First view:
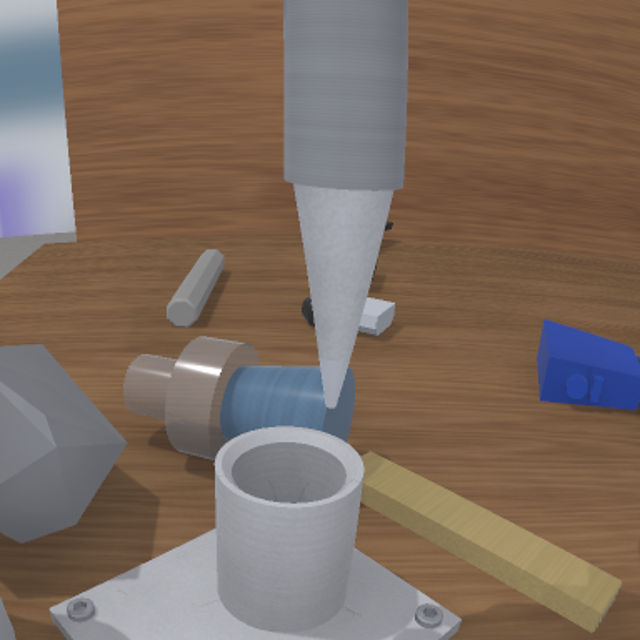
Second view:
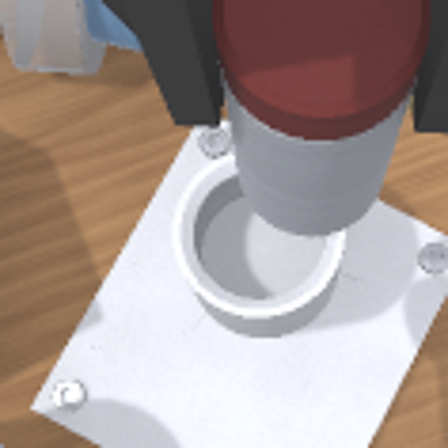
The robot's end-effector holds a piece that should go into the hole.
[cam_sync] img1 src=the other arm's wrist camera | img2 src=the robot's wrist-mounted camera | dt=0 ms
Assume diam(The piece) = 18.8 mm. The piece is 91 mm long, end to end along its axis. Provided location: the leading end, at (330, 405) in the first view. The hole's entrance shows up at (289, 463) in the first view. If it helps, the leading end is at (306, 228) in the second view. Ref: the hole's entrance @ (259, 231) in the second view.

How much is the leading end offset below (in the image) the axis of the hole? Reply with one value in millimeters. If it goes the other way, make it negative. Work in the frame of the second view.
2.7

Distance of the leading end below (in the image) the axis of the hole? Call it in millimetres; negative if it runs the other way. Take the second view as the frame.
2.7

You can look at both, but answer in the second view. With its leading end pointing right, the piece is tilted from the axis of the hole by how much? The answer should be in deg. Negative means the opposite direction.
-0.6

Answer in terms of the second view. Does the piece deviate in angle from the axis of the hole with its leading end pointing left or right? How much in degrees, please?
0.6° left

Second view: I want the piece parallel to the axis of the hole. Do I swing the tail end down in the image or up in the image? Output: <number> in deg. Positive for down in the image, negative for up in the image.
0.2

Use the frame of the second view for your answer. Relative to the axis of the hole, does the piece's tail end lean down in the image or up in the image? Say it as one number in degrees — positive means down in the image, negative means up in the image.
-0.2
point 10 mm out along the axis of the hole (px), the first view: (291, 418)
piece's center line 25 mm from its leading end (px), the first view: (340, 270)
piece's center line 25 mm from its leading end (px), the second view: (309, 191)
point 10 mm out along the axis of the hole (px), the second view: (256, 219)
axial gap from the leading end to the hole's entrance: 15.8 mm
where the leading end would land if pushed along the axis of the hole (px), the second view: (306, 247)
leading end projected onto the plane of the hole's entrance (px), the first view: (325, 478)

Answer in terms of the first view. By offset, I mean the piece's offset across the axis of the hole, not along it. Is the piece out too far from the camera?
No
